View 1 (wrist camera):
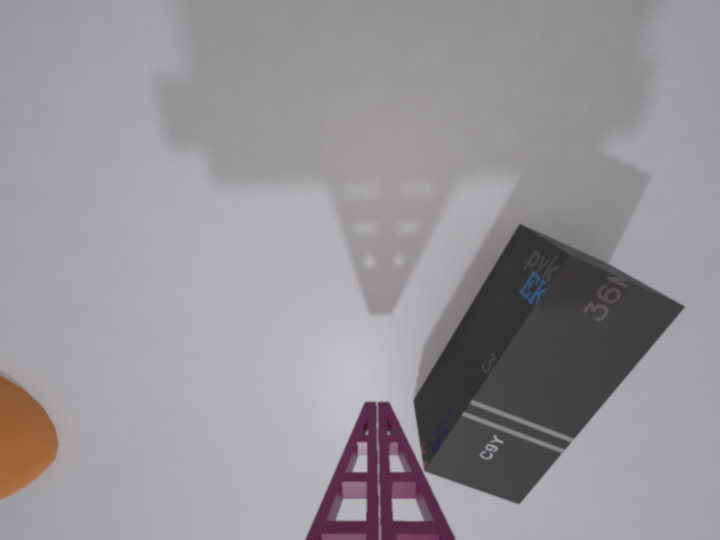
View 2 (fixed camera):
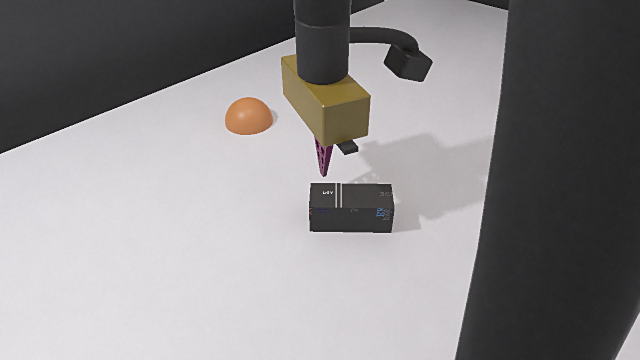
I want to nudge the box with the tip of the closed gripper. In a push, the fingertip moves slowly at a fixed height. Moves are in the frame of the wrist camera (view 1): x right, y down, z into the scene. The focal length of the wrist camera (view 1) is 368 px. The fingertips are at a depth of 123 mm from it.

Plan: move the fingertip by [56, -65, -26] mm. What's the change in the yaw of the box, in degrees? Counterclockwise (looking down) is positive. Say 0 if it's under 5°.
0
